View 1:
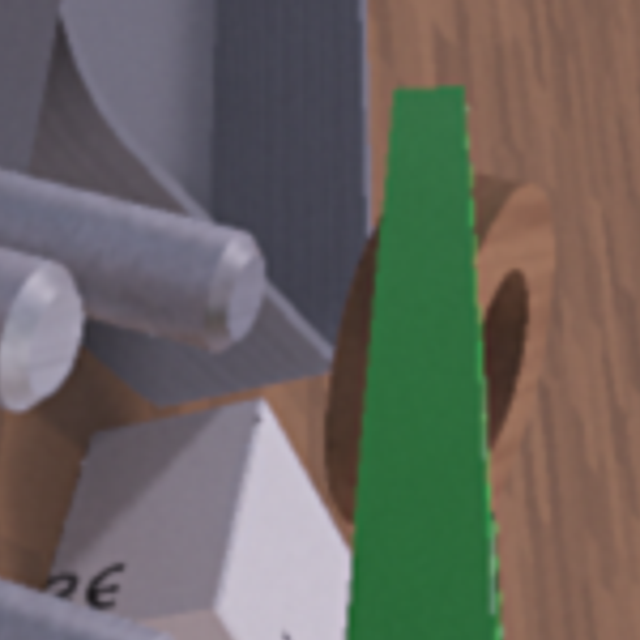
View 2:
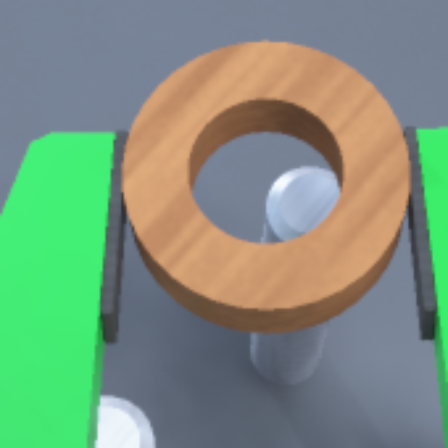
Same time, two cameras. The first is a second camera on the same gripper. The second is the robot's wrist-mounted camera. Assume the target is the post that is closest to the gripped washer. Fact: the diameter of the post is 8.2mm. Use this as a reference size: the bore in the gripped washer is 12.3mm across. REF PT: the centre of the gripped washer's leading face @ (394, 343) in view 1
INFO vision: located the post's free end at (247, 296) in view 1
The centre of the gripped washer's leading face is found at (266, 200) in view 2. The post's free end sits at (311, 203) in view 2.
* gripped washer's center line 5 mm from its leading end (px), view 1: (471, 361)
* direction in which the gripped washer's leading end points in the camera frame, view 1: [-0.93, -0.18, 0.32]
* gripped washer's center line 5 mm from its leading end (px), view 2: (265, 177)
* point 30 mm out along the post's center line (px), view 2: (338, 56)
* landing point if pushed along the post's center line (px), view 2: (260, 250)
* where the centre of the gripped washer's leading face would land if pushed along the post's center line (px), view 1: (212, 294)
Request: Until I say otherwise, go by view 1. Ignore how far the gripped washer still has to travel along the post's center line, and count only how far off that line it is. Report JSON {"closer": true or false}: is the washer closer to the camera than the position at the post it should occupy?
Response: {"closer": true}
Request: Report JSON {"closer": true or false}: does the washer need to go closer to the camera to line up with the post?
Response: {"closer": false}
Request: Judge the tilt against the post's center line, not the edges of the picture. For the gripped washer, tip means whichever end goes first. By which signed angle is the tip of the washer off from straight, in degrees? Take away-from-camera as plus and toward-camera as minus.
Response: +2°
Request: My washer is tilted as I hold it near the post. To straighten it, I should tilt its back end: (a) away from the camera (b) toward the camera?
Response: a
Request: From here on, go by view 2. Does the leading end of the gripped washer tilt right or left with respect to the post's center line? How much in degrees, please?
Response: right, 3°
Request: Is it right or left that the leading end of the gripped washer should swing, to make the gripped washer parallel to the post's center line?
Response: left
